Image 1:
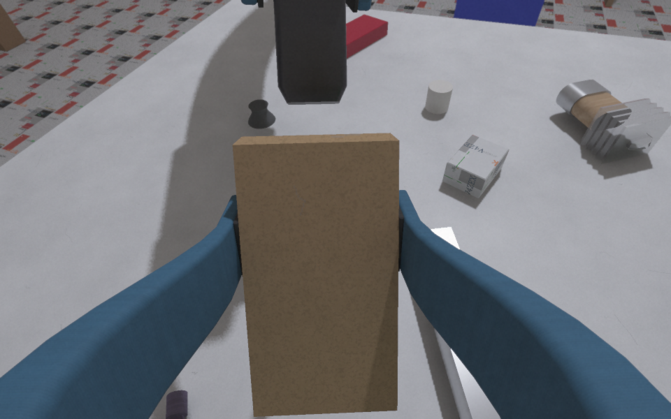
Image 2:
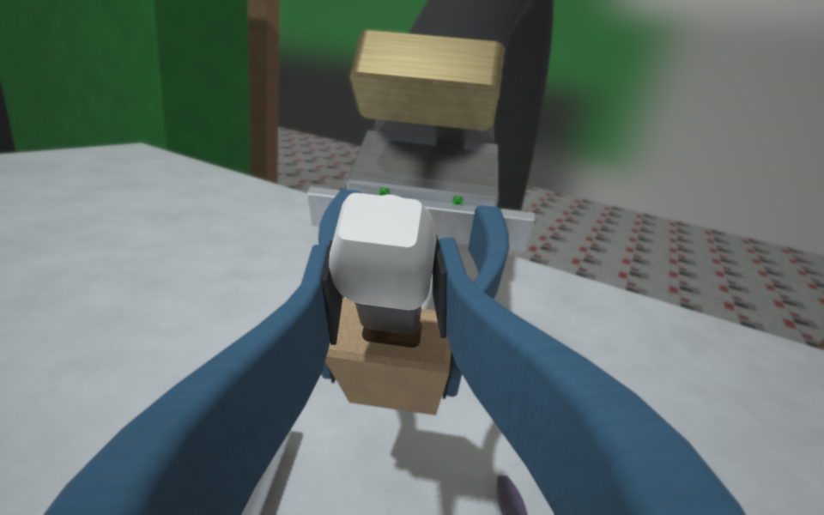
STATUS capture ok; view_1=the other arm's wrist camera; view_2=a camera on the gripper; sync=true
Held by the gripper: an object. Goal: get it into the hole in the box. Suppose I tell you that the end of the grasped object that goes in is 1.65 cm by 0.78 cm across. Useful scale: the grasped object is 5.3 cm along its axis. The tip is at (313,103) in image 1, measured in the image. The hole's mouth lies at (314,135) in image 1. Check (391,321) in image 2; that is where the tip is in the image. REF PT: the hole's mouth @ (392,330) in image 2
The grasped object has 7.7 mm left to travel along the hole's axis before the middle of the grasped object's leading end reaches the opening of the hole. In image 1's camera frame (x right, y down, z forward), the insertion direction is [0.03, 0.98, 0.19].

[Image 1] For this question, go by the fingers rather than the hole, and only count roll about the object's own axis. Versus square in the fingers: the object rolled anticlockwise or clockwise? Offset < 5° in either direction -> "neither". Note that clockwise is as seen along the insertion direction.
Clockwise

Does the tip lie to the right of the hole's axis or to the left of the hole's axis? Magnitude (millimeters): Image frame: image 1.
0.0 mm
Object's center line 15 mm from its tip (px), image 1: (311,37)
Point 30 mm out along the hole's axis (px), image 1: (309,4)
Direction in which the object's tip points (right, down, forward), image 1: [0.02, 0.98, 0.19]
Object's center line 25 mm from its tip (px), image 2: (387,284)
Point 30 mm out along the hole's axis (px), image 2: (388,288)
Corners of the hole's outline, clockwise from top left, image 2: (366,312), (423,320), (419,348), (360,340)
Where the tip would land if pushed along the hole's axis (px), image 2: (392,330)
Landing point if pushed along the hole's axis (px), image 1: (314,135)
